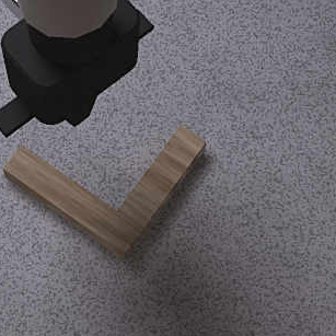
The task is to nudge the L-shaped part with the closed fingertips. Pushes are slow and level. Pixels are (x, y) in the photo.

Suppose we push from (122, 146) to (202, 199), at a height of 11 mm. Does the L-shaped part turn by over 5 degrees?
Yes.
